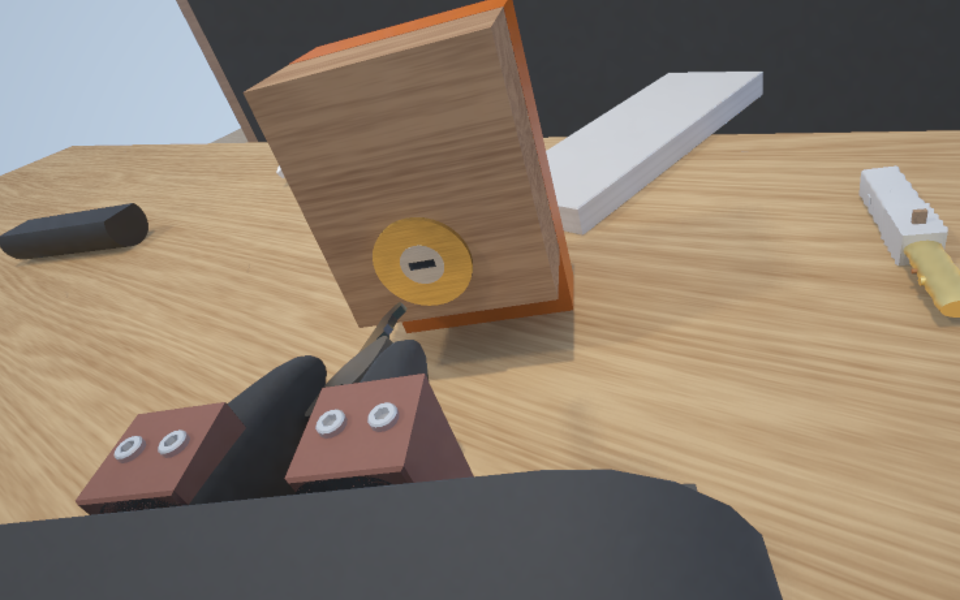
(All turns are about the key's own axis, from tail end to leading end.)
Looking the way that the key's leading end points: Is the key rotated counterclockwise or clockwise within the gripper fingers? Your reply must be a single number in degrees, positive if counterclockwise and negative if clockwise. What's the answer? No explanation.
+26.8
